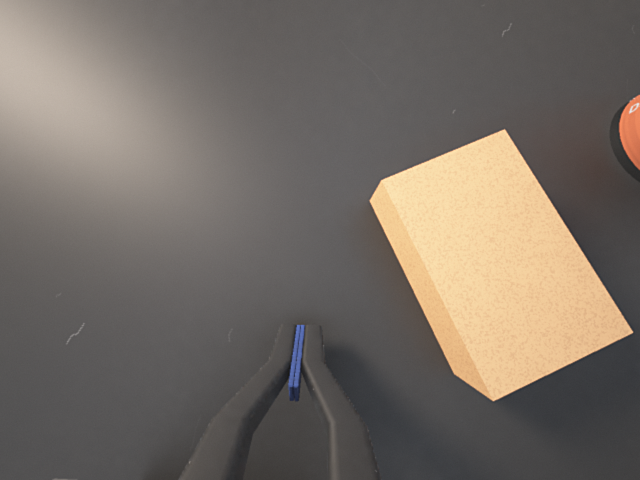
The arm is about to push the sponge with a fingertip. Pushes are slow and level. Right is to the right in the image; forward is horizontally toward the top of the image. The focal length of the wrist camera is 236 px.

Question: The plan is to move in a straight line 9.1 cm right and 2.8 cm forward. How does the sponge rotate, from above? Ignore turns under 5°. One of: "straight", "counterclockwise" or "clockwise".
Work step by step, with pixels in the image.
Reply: The push goes from (301, 331) to (475, 276).
In the image, it goes mostly right.
The center of mass is at (478, 255). Projected to the push's height, it's at (469, 256).
The push's line passes below the center of mass.
Pushing right, below the center of mass, turns it counterclockwise.
Answer: counterclockwise

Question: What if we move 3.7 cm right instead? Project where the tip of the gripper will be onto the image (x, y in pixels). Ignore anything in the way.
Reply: (374, 332)

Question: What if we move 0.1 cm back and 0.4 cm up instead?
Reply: (300, 335)

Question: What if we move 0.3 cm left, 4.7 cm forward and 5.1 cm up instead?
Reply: (280, 212)

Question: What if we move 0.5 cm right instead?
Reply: (312, 331)
